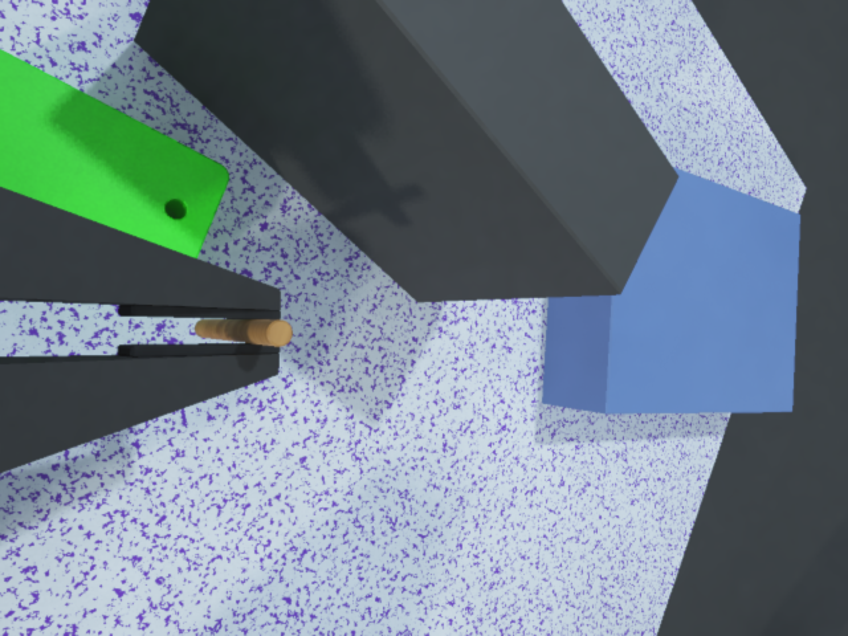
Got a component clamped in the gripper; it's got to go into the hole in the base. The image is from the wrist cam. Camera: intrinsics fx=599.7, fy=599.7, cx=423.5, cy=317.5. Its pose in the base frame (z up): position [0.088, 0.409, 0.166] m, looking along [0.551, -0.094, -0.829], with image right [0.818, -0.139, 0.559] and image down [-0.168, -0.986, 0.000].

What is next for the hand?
Shift the component 4.4 mm to the left and 28.3 mm toward the top of the picture. Then guide it straight in.
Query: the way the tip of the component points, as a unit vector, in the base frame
[0.00, 0.00, -1.00]
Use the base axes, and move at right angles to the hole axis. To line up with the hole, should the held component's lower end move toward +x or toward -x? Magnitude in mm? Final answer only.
0.4 mm +x
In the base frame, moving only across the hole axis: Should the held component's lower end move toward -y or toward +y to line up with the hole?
+y
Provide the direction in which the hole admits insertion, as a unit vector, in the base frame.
[0.00, 0.00, -1.00]
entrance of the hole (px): [176, 209]
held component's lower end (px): [203, 328]
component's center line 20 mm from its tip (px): [228, 330]
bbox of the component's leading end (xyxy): [194, 319, 213, 338]
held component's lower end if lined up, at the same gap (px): [183, 204]
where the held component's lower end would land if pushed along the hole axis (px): [196, 328]
